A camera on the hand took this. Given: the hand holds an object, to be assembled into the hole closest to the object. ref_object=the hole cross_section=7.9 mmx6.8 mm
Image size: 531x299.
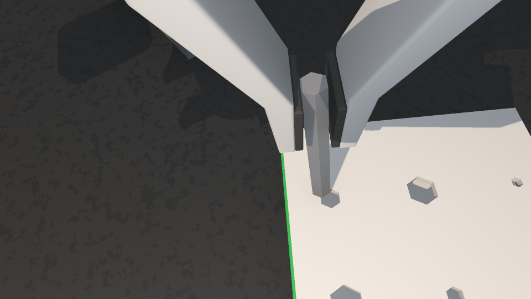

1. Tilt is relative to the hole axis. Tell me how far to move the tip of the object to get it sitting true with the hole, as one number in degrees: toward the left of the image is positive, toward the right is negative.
5°
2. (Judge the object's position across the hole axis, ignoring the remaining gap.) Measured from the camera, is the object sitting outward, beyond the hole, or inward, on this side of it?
Outward
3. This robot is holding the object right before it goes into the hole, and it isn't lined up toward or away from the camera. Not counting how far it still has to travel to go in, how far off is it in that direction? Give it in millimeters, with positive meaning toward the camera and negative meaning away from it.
-3 mm
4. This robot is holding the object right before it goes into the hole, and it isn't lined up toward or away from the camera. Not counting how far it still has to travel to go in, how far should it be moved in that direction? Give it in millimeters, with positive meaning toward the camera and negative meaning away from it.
+3 mm
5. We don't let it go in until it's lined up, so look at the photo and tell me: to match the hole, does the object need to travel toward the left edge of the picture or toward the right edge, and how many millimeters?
Toward the right edge, 4 mm
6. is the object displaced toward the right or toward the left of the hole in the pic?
toward the left
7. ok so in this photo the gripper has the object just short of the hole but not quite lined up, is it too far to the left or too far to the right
too far to the left
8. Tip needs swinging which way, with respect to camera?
Away from the camera.
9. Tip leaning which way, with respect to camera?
Toward the camera.
